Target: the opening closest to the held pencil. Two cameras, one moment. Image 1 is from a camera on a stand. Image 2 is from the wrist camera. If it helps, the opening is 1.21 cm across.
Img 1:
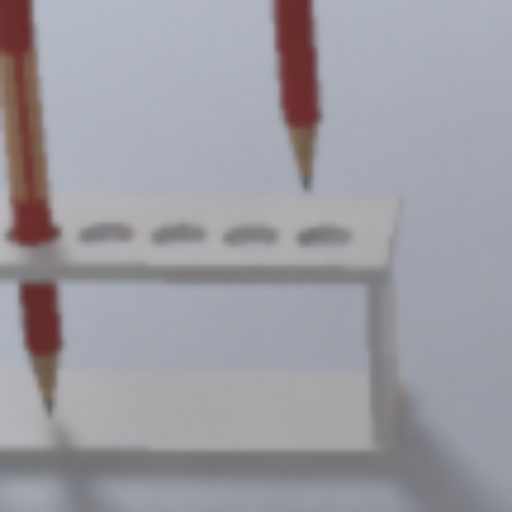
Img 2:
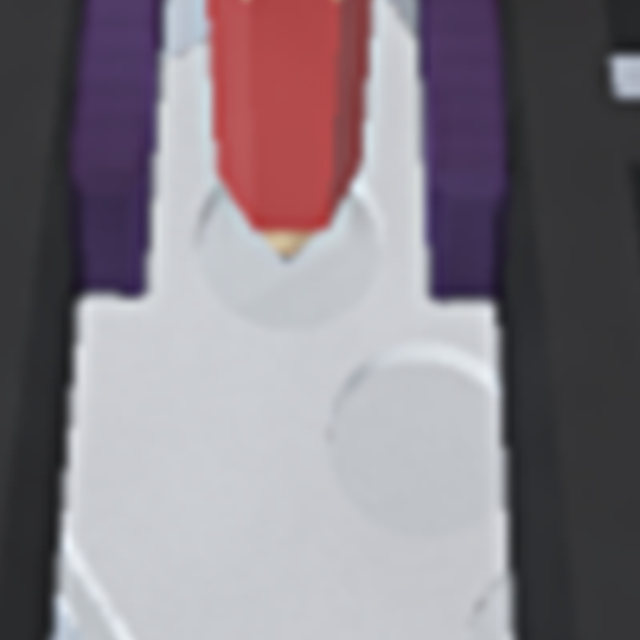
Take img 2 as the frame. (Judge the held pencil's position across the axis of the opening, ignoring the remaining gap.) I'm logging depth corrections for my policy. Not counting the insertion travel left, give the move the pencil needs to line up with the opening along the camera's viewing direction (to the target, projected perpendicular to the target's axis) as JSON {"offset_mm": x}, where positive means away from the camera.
{"offset_mm": 4.1}
